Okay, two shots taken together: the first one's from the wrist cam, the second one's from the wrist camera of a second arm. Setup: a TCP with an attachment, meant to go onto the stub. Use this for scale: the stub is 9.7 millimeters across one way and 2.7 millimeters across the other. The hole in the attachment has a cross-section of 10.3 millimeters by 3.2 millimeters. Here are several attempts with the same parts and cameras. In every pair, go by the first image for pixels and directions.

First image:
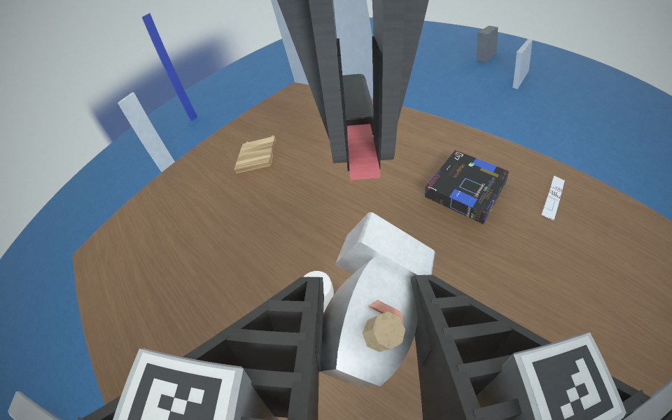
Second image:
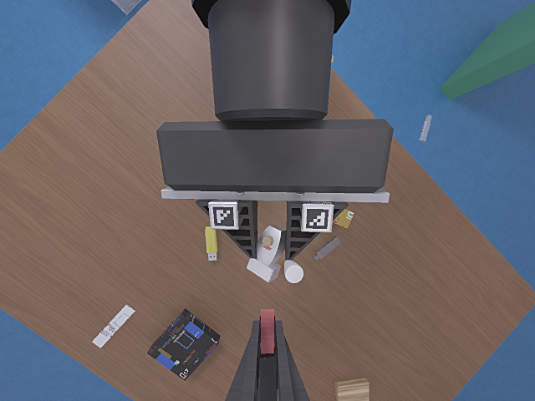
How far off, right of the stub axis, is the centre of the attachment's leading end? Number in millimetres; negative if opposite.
4.3

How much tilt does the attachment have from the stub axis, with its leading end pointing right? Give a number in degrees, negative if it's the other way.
19

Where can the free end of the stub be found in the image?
[365, 175]

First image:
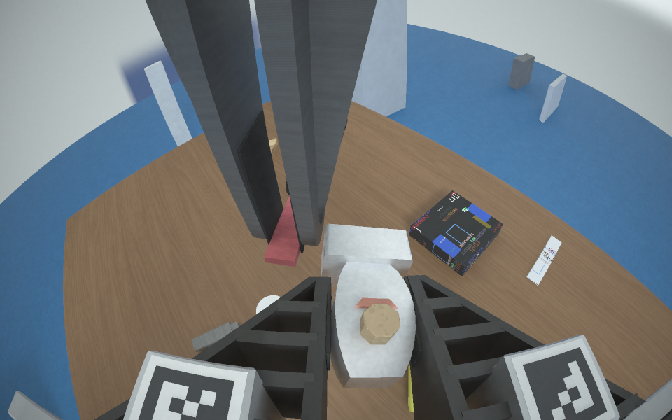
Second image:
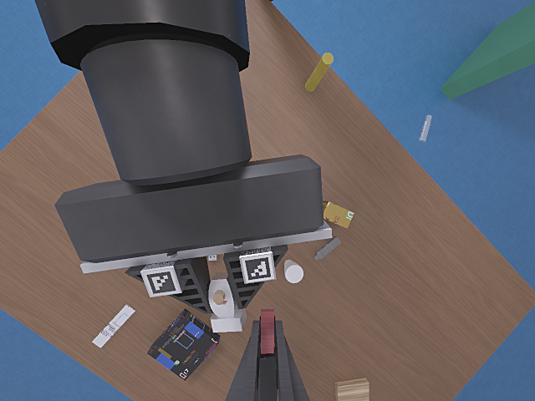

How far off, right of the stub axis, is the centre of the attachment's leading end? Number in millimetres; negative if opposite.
20.7

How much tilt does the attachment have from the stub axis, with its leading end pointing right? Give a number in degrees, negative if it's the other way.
-8

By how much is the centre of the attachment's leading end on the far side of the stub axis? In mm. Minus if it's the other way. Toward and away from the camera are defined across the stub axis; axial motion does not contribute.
-19.9

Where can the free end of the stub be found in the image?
[279, 262]
